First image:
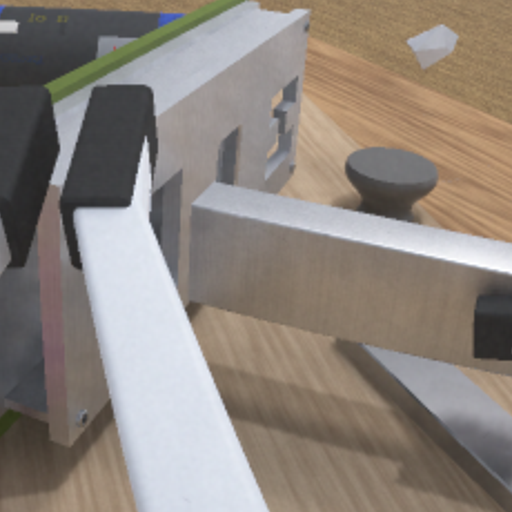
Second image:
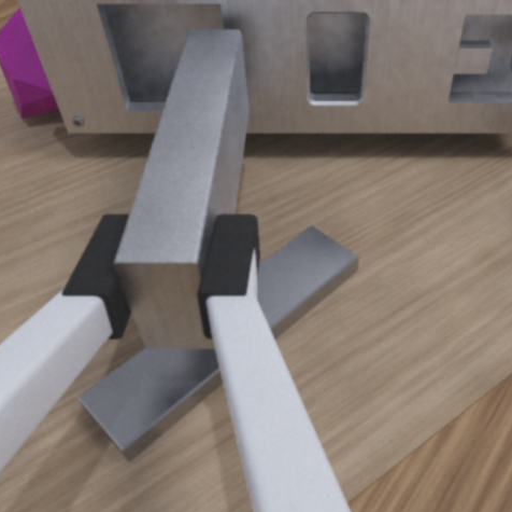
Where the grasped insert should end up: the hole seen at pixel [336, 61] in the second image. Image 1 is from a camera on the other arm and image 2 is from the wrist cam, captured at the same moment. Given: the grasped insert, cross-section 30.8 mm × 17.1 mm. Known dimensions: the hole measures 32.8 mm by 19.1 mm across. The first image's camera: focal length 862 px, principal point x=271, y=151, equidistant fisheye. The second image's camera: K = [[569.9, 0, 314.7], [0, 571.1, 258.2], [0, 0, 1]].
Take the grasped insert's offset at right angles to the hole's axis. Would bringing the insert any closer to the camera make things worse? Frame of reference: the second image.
No
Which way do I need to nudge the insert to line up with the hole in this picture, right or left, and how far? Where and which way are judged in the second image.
Right, 39.4 mm
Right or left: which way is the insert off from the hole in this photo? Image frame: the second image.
It's off to the left.
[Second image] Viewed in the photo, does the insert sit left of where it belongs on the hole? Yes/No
Yes
